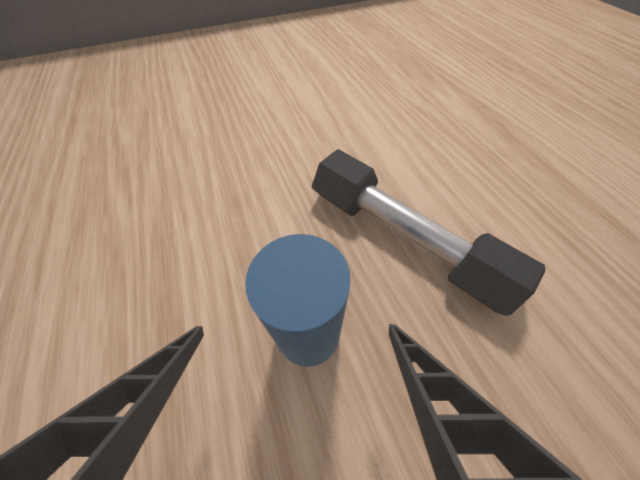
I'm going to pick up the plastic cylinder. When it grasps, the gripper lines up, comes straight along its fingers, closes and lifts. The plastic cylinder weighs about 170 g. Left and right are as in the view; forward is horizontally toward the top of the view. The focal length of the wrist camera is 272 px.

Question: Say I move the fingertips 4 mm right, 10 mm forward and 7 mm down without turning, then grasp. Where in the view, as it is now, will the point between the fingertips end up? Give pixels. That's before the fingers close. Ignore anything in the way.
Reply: (304, 314)

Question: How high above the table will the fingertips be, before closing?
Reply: 65 mm

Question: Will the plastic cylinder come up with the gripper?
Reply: Yes.
